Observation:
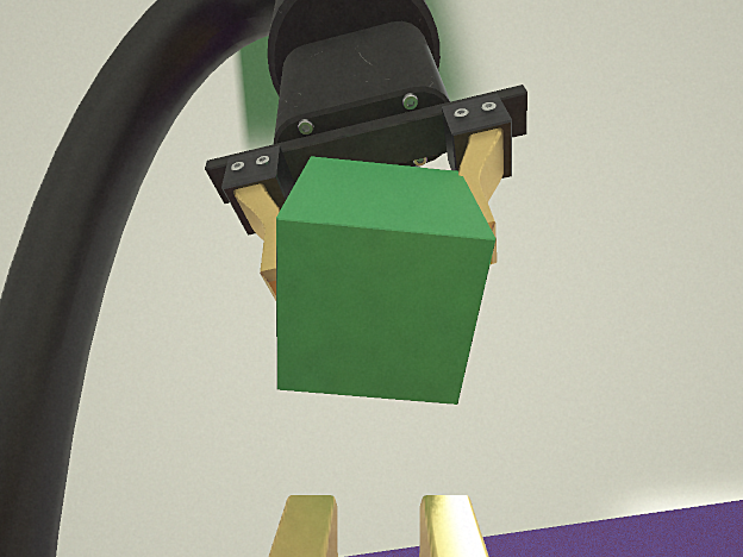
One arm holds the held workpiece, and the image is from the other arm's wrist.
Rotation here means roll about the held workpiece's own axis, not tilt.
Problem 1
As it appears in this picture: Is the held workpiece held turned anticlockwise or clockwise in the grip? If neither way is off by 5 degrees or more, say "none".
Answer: Clockwise

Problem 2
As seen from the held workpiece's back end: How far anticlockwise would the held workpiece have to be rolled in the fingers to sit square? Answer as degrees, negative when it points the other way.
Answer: -18

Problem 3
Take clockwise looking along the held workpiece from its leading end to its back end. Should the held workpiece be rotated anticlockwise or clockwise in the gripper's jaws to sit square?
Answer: Anticlockwise
